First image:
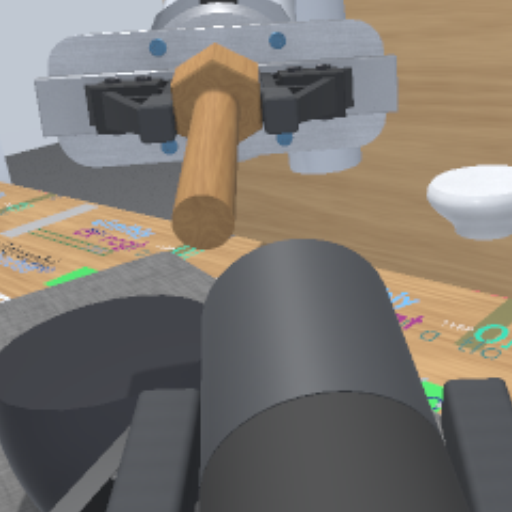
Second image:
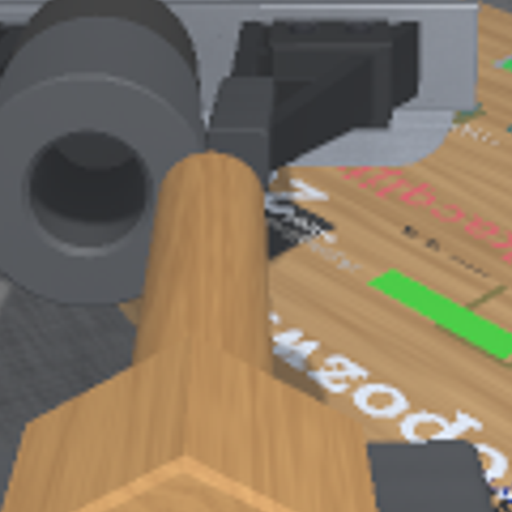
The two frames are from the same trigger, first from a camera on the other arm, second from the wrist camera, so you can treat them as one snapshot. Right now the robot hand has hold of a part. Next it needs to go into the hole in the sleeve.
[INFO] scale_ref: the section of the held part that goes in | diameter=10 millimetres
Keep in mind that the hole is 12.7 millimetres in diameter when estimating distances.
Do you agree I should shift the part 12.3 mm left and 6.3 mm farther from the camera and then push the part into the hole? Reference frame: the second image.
No. Swing the part's back end 3° right, pivoting on its tip. Then make that move, and slide it straight in.
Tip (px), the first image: [203, 222]
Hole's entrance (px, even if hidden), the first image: [297, 318]
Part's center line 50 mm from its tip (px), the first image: [216, 112]
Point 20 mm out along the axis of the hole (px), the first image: [284, 245]
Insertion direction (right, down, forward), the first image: [0.15, 0.49, -0.86]
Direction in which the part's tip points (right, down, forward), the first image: [0.09, 0.48, -0.87]
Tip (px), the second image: [210, 203]
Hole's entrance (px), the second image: [87, 194]
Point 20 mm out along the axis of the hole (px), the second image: [77, 263]
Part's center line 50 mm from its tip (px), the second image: [196, 484]
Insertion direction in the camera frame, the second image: [-0.02, -0.26, 0.96]
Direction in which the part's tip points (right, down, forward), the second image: [0.03, -0.27, 0.96]
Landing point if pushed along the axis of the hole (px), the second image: [204, 141]
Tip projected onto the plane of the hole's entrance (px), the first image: [202, 294]

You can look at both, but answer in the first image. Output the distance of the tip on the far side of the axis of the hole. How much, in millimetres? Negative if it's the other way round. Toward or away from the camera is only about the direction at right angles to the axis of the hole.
-5.5

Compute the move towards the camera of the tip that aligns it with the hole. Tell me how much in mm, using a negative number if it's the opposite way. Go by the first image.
-5.5

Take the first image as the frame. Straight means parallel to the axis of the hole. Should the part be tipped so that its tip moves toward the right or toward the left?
Its tip should move toward the right.
